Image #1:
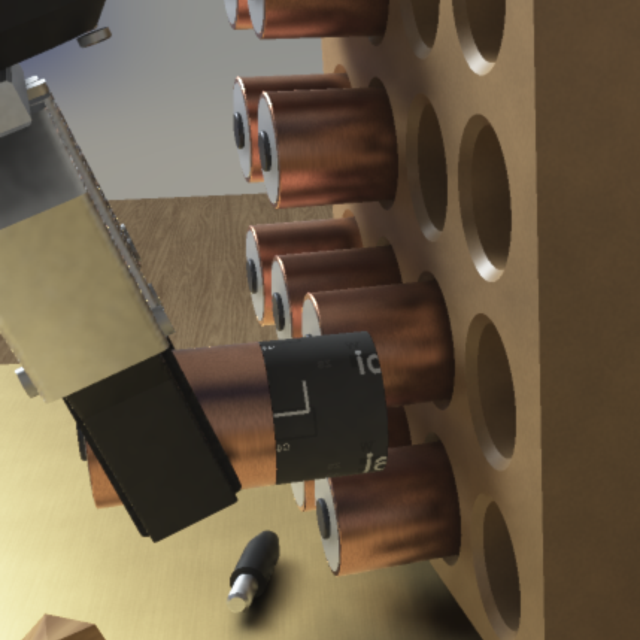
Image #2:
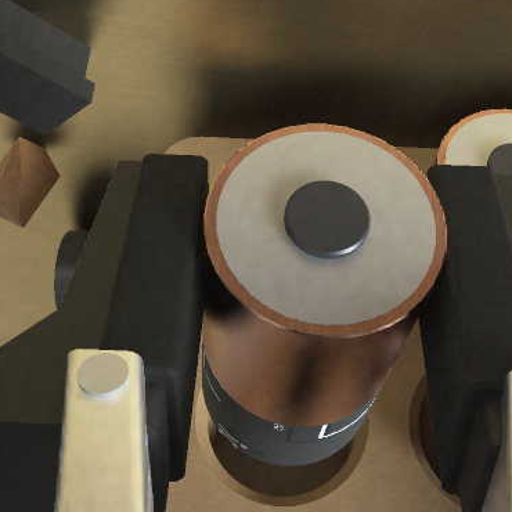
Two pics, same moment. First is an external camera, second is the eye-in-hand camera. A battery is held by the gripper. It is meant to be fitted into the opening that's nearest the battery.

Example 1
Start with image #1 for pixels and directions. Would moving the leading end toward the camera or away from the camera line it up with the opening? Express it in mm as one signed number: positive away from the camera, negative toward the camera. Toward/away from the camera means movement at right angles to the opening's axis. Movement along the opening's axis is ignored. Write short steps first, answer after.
Image #1: leading end at (374, 400), opening at (489, 392)
Image #2: leading end at (286, 380), opening at (282, 416)
Let g be the gap along the axis, d the offset away from image #1's camera, and s the offset downward in image #1
s ≈ -1.3 mm
In image #1 it looks 21.1 mm out along the axis: 0.96 g + 0.3 d = 21.1
In image #2 it looks 0.2 mm across the axis (right is positive): 0.92 d - 0.39 s = 0.2
Solving: g = 22.1 mm, d = -0.3 mm
=> 0.3

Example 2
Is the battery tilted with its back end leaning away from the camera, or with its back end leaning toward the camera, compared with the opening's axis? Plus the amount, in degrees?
Away, 3°

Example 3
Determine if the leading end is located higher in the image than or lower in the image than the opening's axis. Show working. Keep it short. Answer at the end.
Leading end at (374, 400), opening at (489, 392)
Gap along the axis ≈ 22.2 mm
Pushed straight in, it lands at (488, 385)
Its miss has a component of 7.0 px up in the image
Scale that way ≈ 5.23 px/mm
Offset = 7.0 / 5.23 = 1.3 mm
=> Higher

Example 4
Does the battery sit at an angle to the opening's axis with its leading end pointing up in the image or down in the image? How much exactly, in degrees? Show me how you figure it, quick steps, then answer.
Leading end at (374, 400)
50 mm back along its center line: (86, 434)
If it were straight, that would be at (86, 440)
The difference has a component of 5.7 px up in the image
At about 5.84 px/mm, that's 5.7 / 5.84 = 1.0 mm
Its back end leans asin(1.0 / 50) = 1° that way, so its leading end points down in the image
=> Down, 1°

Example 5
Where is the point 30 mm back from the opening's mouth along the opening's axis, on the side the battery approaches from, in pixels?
(333, 413)

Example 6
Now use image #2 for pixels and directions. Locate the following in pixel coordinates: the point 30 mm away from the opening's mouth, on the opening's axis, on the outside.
(288, 353)

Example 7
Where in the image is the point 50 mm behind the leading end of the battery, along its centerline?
(326, 221)

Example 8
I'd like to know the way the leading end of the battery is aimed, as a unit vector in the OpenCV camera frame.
[-0.05, 0.53, 0.85]

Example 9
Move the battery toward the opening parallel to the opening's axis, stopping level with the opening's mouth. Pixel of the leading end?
(282, 424)
